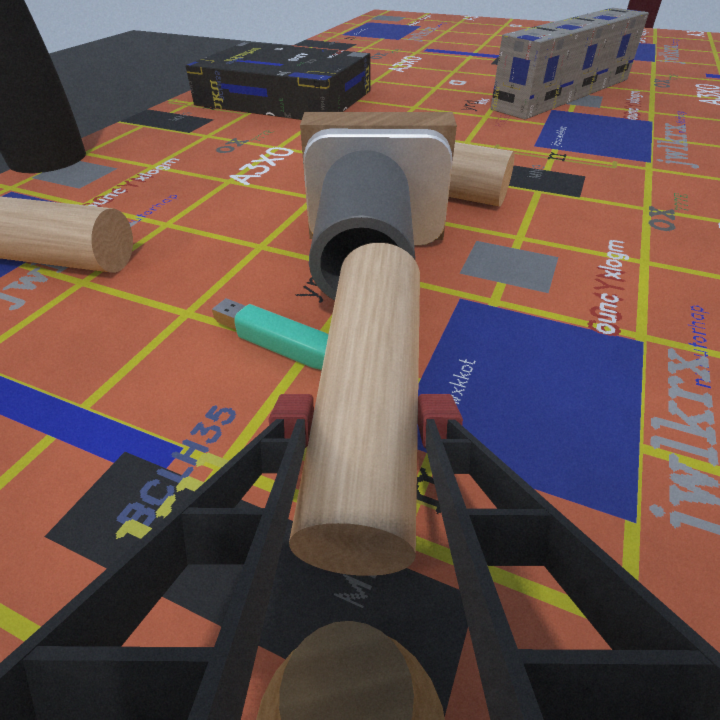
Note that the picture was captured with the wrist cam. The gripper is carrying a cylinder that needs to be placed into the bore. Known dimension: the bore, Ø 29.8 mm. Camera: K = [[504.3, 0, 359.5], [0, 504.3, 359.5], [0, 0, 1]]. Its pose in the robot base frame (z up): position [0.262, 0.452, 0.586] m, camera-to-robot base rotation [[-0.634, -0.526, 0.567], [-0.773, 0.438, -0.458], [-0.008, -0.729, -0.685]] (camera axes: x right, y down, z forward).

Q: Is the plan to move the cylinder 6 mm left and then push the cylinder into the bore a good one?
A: No. Swing the cylinder's back end 3.4 degrees right and 4.0 degrees toward the camera, pivoting on its leading end. Then make that move, and push it straight in.
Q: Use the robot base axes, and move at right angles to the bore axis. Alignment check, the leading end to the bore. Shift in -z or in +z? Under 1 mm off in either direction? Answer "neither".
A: neither
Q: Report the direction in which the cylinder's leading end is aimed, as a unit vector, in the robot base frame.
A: [0.71, -0.70, 0.07]
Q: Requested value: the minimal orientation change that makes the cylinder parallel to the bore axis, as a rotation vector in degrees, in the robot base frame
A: [3, 3, 3]
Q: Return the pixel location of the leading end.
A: [380, 276]
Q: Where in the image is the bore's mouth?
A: [361, 265]
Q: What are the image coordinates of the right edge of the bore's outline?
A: [403, 266]
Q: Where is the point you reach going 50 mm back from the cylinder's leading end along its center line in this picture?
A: [368, 387]
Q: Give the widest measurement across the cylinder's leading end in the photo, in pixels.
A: 79 px
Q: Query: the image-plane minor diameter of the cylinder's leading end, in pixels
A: 63 px
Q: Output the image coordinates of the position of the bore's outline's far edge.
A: [361, 299]
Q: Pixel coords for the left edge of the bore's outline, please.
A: [320, 264]
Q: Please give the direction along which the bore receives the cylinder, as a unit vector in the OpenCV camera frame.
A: [0.03, -0.68, 0.73]
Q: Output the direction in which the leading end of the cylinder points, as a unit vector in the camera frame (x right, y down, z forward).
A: [0.09, -0.73, 0.68]
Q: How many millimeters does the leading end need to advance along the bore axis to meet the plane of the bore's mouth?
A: 7 mm
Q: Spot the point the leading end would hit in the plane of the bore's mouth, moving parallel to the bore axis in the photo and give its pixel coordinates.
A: [380, 264]
